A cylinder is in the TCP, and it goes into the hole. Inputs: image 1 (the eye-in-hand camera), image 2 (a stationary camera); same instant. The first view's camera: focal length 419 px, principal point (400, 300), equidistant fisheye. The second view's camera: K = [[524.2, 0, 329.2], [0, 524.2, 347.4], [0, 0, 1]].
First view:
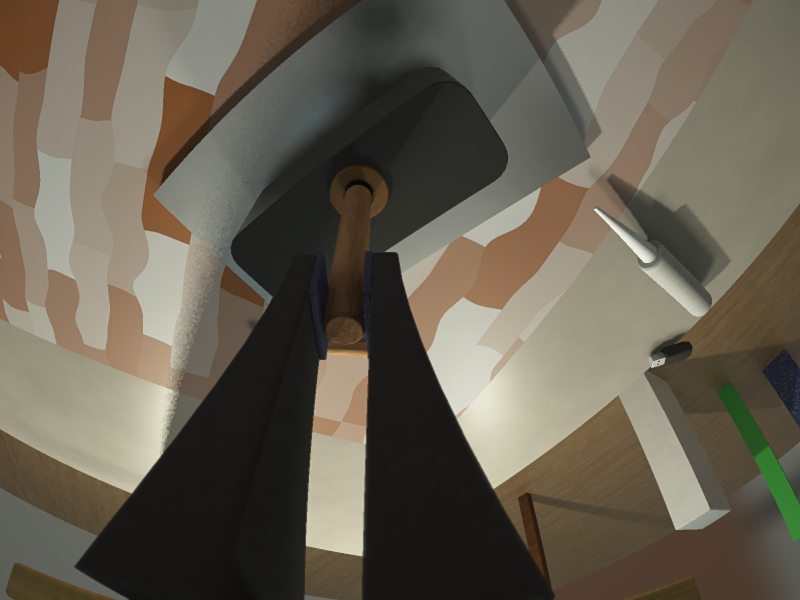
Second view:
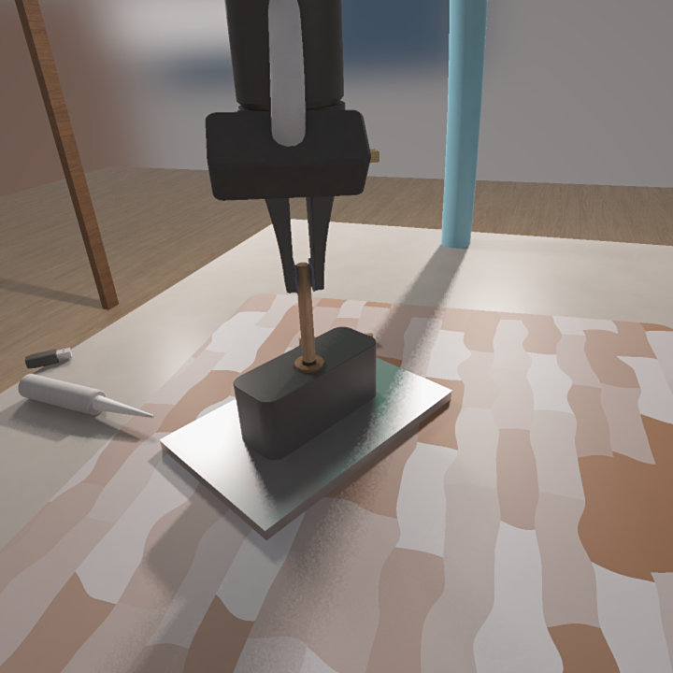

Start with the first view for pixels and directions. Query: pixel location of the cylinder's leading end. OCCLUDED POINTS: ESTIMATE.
(358, 196)
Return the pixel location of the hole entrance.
(358, 194)
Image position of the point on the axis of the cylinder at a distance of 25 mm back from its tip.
(354, 229)
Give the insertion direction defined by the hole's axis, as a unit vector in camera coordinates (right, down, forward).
[-0.04, -0.61, 0.79]
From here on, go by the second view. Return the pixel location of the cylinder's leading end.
(309, 360)
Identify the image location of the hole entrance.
(309, 361)
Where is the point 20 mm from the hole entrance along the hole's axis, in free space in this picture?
(307, 336)
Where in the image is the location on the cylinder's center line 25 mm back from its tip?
(306, 327)
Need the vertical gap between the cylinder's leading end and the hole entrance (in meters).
0.001 m
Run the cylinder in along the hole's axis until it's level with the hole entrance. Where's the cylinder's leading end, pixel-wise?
(309, 361)
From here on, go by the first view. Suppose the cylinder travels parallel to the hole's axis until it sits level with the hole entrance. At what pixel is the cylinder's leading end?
(358, 194)
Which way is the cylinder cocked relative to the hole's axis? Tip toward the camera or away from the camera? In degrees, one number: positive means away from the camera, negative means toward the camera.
0.5
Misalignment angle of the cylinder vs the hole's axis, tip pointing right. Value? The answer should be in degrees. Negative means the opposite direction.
0.1
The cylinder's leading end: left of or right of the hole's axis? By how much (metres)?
0.000 m
